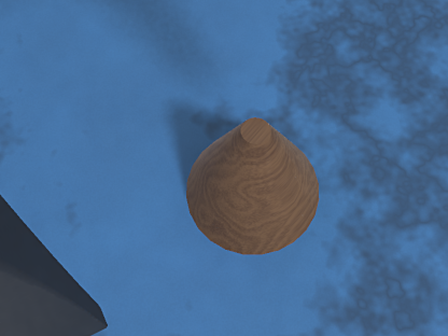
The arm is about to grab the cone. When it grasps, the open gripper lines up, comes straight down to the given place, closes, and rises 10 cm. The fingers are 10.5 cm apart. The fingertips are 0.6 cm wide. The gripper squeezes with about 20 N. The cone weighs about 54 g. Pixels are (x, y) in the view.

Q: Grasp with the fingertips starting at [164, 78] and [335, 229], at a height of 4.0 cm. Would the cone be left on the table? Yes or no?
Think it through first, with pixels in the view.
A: Way in: clear.
The fingers overlap it by 2.5 cm from their tips.
Width at the pads: 3.2 cm
Once gripped, the pads press on it about 20° from head-on.
Weight: about 54 g
Center of mass: [253, 174], 0.1 cm horizontally from the middle of where it's gripped
The pads can hold that.
Answer: No
